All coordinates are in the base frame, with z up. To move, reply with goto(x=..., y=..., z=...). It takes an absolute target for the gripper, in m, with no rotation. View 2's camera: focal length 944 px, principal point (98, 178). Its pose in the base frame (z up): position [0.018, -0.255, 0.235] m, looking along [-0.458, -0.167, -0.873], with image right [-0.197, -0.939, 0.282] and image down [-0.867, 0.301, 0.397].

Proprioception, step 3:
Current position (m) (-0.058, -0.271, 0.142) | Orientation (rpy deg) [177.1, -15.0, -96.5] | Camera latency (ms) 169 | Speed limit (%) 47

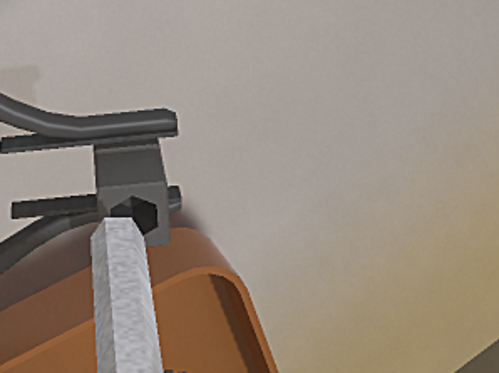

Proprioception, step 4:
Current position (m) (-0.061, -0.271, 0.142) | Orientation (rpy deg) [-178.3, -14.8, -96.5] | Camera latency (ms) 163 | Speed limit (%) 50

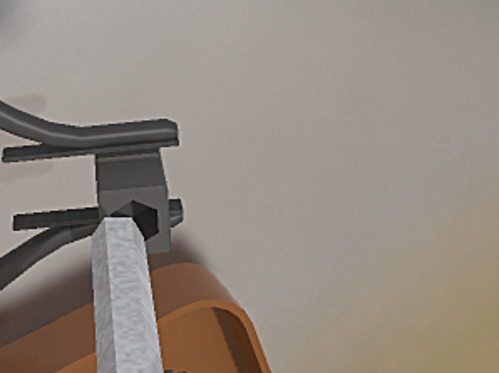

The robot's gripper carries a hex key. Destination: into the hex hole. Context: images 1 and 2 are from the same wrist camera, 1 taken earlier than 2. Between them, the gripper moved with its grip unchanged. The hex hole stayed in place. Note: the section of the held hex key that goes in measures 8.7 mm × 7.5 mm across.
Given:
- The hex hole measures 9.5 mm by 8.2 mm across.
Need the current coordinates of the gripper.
(-0.061, -0.271, 0.142)

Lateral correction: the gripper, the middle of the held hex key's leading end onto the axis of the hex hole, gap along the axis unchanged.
goto(x=-0.066, y=-0.274, z=0.143)

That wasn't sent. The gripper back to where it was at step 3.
goto(x=-0.058, y=-0.271, z=0.142)
